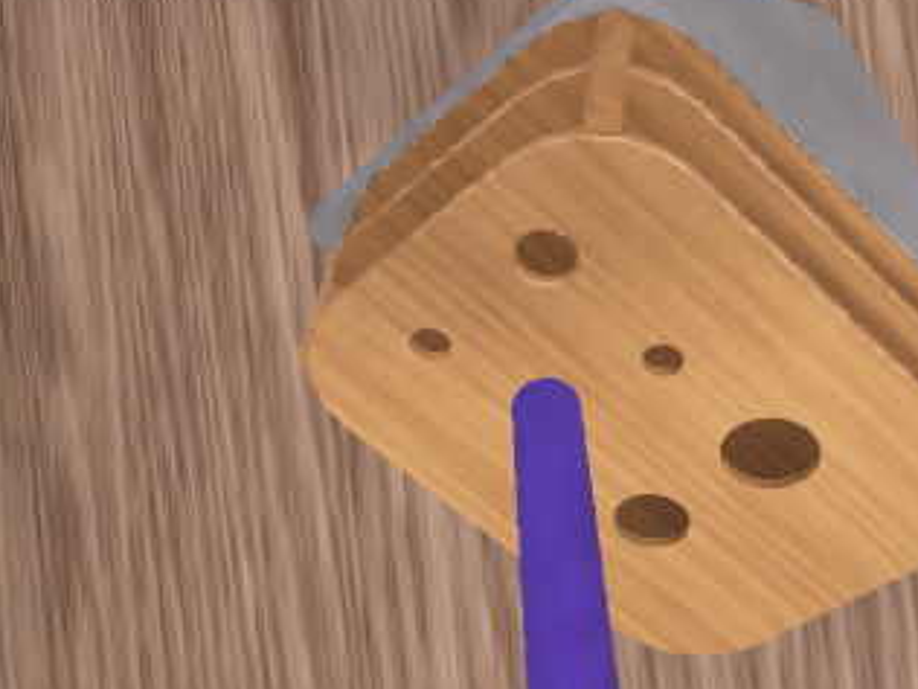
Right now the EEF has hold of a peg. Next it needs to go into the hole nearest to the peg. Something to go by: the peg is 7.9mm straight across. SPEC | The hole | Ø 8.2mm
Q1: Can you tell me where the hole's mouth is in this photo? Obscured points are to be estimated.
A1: (545, 259)
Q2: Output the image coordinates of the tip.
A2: (546, 408)
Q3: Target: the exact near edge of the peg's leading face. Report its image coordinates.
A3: (550, 378)
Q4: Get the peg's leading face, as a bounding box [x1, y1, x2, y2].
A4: [511, 378, 580, 437]
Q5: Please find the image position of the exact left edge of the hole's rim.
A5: (514, 254)
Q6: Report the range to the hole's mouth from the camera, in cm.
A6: 18.7 cm
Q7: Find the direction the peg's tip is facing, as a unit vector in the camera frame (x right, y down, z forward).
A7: [-0.01, -0.49, 0.87]
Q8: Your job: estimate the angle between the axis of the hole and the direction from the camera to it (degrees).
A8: 38
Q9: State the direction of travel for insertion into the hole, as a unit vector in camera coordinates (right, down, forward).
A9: [0.14, -0.65, 0.75]
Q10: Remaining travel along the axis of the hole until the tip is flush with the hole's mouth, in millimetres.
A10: 28.4 mm
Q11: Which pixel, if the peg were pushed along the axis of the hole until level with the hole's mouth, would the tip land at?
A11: (569, 257)
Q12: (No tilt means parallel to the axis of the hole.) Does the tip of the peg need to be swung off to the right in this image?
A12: Yes.
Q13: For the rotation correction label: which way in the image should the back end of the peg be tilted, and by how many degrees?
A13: Left, 7°
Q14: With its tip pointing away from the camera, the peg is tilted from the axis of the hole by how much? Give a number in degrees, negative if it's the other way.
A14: +12
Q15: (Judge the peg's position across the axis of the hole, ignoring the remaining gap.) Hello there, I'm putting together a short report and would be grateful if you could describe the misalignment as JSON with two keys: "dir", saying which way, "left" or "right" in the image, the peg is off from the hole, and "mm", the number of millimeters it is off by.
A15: {"dir": "right", "mm": 3.0}
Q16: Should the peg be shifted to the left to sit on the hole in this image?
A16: Yes
